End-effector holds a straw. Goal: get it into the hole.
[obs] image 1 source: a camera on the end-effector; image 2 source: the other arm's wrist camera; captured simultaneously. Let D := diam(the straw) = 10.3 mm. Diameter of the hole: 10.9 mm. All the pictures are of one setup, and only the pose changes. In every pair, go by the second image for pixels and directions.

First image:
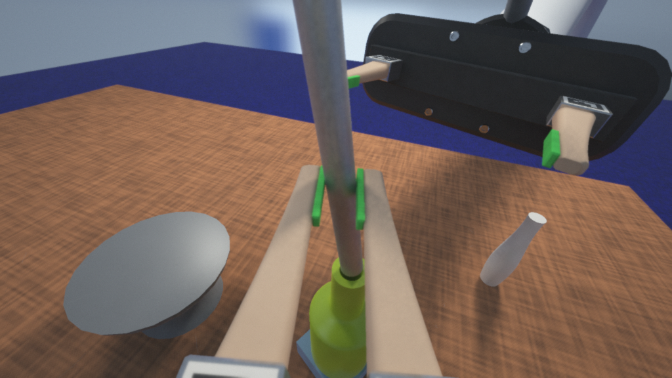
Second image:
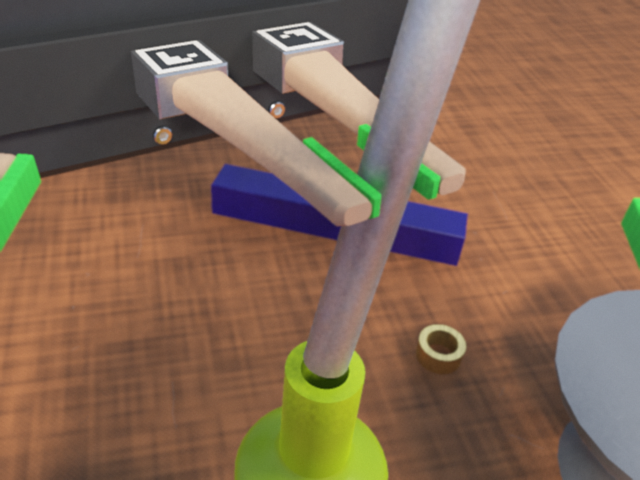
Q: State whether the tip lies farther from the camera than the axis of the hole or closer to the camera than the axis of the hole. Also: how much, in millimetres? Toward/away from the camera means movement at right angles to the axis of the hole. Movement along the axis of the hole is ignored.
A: farther, 0.1 mm

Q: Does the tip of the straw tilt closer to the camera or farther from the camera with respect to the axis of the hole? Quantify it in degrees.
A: closer, 6°
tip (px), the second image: (325, 360)

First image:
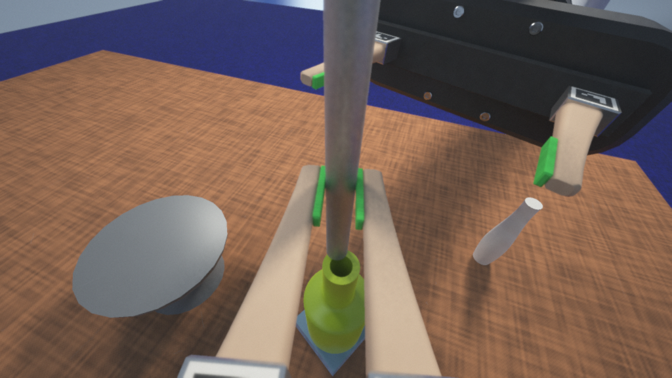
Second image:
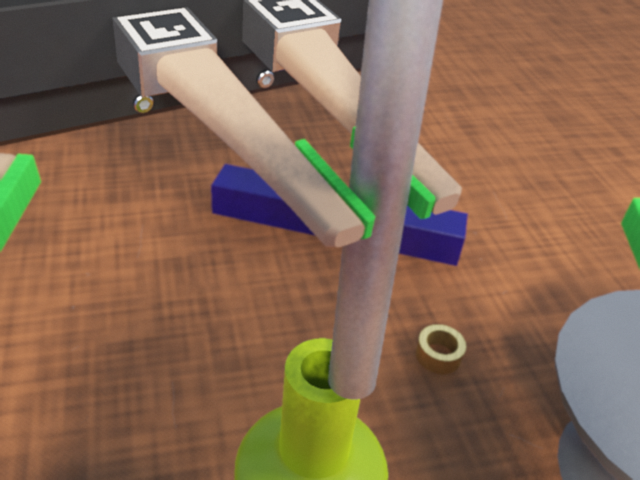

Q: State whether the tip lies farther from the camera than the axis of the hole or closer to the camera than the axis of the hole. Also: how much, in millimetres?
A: closer, 3.6 mm

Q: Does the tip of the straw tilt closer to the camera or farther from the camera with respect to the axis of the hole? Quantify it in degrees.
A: closer, 3°
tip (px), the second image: (352, 380)
